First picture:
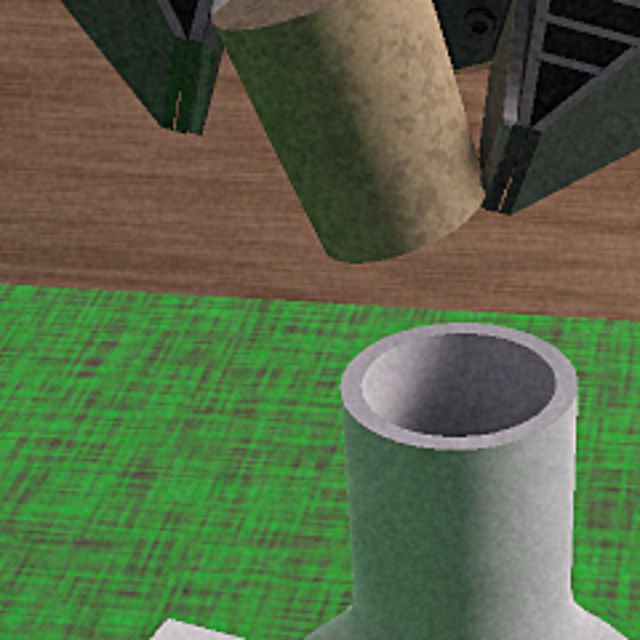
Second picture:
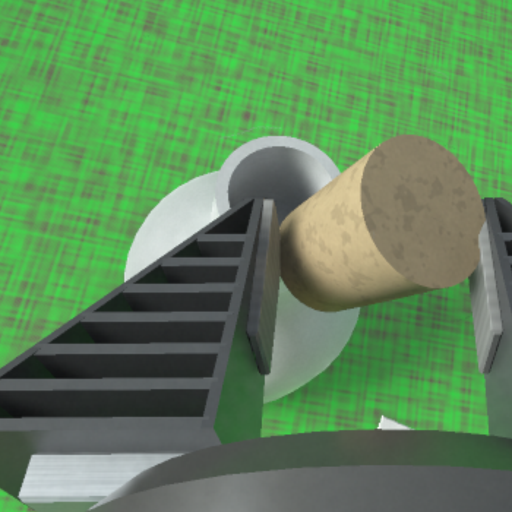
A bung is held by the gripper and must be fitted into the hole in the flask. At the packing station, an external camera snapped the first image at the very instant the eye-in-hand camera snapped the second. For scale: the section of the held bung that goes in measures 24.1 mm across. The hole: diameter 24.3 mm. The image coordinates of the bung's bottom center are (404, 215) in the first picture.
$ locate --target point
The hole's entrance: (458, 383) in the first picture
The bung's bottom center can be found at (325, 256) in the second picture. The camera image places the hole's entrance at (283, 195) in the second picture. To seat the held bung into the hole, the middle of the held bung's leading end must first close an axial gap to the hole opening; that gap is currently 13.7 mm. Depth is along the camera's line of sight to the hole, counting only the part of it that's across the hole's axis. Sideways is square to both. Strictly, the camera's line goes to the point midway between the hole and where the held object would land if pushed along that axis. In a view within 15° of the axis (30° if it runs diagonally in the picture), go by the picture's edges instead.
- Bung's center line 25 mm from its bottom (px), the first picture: (332, 32)
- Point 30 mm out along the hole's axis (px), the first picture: (455, 157)
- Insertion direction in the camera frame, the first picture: [0.03, 0.76, 0.64]
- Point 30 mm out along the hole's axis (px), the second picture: (308, 132)
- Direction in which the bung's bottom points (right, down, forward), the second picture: [-0.57, 0.28, 0.77]
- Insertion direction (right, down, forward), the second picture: [-0.29, 0.34, 0.89]
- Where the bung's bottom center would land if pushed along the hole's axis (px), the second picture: (312, 275)
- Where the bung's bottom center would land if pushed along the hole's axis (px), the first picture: (407, 310)

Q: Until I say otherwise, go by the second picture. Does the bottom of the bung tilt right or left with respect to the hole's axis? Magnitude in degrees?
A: Left, 17°

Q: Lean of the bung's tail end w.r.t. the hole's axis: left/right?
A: Right

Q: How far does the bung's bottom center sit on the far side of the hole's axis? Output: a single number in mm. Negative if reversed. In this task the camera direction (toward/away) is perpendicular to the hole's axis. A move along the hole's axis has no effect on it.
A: -13.6
